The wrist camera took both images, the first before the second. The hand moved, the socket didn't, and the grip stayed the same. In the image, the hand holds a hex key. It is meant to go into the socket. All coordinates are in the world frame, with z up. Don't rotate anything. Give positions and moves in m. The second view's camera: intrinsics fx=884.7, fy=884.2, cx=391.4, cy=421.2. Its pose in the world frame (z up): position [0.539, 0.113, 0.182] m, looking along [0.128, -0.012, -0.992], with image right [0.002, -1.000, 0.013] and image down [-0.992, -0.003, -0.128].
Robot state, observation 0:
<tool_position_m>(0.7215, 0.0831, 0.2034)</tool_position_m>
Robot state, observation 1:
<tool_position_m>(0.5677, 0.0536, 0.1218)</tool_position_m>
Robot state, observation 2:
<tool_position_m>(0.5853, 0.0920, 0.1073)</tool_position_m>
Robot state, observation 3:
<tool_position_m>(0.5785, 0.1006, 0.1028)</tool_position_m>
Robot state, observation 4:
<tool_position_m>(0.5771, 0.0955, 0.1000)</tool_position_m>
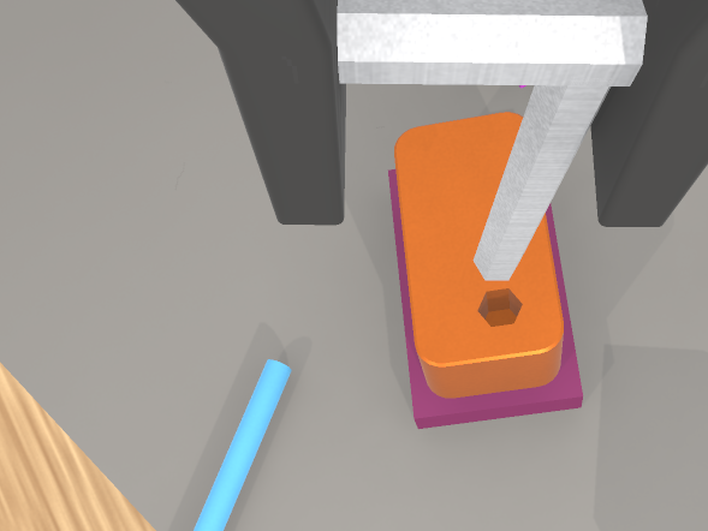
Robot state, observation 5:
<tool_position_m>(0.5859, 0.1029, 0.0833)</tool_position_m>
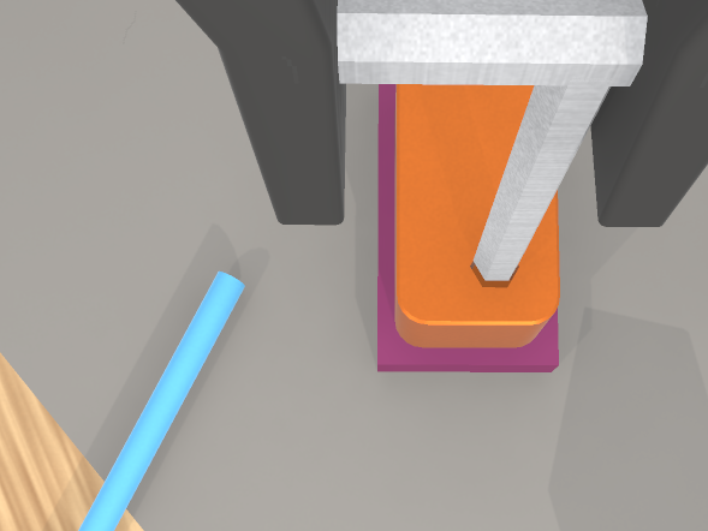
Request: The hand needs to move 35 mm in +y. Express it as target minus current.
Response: (0.0000, 0.0350, 0.0000)
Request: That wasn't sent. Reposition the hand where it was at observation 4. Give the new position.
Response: (0.5771, 0.0955, 0.1000)
